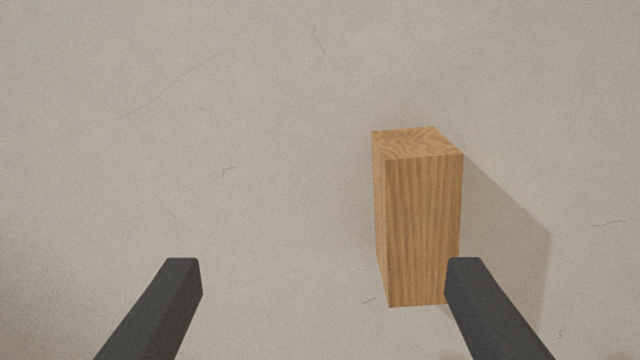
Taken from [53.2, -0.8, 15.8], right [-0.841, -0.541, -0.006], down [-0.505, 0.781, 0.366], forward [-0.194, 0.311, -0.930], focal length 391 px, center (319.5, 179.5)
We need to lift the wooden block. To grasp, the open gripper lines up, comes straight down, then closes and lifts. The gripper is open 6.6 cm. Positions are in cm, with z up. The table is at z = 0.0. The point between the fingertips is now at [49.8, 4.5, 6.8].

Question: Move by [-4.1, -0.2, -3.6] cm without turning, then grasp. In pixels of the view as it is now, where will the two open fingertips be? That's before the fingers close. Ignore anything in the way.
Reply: [330, 264] and [506, 264]

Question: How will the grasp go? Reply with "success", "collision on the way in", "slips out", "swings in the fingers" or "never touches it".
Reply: success
